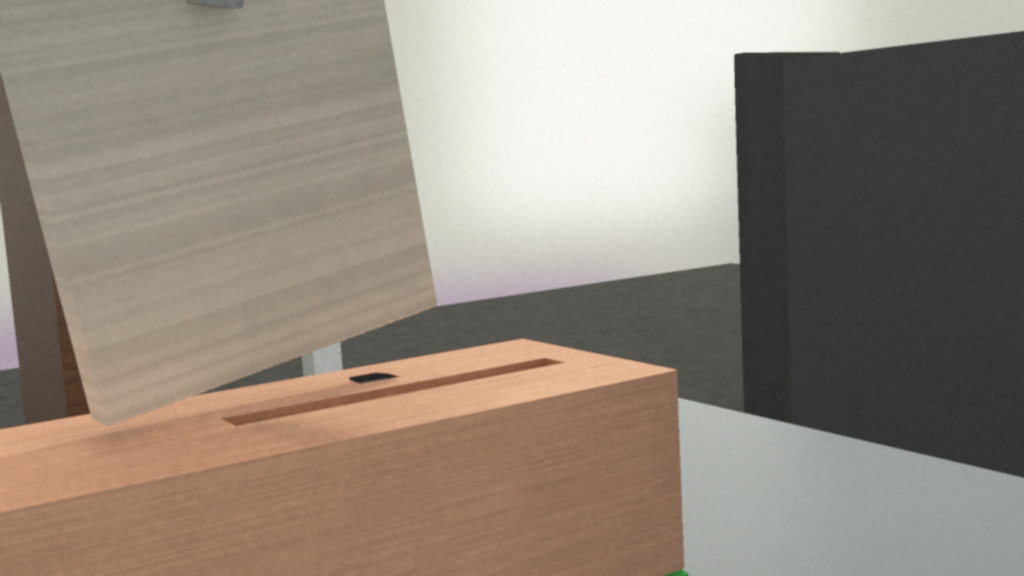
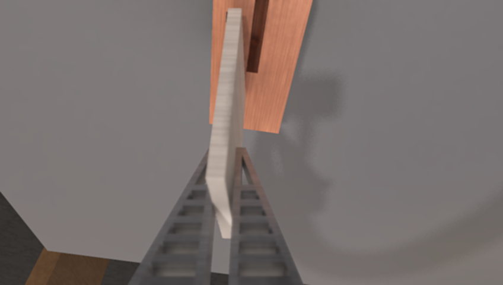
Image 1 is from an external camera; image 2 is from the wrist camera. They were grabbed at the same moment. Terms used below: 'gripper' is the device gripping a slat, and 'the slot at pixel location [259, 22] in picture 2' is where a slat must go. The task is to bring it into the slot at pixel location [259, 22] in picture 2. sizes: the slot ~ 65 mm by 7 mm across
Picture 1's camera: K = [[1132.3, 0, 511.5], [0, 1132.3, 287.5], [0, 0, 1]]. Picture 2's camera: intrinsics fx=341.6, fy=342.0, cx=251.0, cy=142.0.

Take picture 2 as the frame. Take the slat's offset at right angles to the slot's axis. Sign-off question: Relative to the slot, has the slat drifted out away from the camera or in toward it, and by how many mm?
Out away from the camera, 19.8 mm
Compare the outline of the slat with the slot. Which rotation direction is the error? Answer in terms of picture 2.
Counterclockwise
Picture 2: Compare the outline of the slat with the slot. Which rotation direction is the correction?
Clockwise
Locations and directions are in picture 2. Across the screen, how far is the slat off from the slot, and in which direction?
7.7 mm to the left
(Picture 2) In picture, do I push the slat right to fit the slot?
Yes
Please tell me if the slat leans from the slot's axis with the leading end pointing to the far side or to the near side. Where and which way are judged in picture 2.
near side
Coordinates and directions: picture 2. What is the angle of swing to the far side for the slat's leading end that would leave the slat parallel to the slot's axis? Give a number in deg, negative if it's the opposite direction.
8.5
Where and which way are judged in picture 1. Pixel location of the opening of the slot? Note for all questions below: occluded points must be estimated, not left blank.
(406, 388)
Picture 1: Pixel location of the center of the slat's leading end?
(280, 358)
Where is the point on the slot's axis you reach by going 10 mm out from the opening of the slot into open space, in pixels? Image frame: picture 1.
(402, 332)
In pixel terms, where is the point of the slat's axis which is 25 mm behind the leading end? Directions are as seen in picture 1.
(250, 216)
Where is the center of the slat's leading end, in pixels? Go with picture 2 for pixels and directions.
(238, 59)
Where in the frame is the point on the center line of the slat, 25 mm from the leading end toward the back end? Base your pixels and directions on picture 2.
(234, 94)
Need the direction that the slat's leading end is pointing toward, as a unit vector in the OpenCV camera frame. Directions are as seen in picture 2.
[0.05, -0.84, 0.54]
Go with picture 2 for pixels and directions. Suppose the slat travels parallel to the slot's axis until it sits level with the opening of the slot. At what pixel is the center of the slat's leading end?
(239, 51)
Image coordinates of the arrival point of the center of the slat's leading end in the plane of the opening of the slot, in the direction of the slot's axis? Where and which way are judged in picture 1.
(283, 399)
